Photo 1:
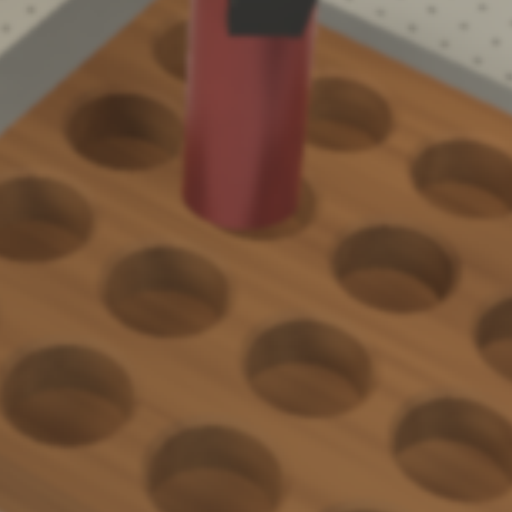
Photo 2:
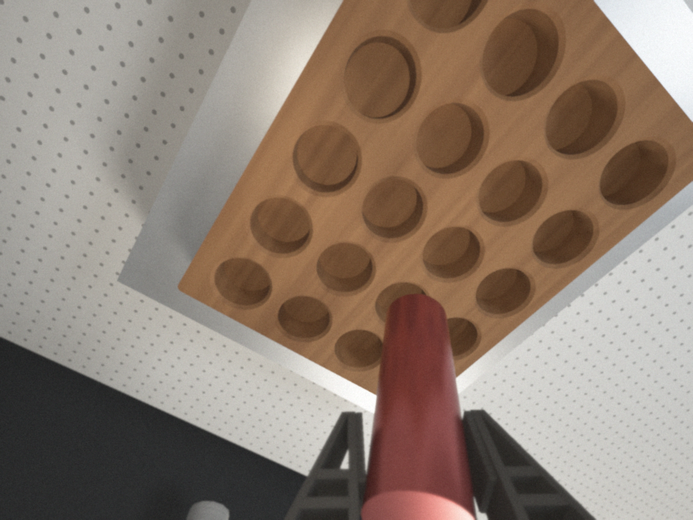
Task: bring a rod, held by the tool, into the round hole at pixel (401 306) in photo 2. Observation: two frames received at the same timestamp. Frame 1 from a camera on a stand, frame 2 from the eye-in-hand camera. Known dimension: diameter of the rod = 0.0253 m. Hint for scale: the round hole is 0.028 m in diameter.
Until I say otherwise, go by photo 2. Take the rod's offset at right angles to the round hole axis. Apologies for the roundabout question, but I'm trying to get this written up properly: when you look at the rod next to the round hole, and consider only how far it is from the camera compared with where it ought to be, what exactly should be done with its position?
Move it farther from the camera
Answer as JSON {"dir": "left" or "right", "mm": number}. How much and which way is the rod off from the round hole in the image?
{"dir": "right", "mm": 5}
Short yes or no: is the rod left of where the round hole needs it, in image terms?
No
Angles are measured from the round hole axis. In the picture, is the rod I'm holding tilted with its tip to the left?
No
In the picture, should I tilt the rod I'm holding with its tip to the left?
Yes
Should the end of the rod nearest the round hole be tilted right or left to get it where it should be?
left
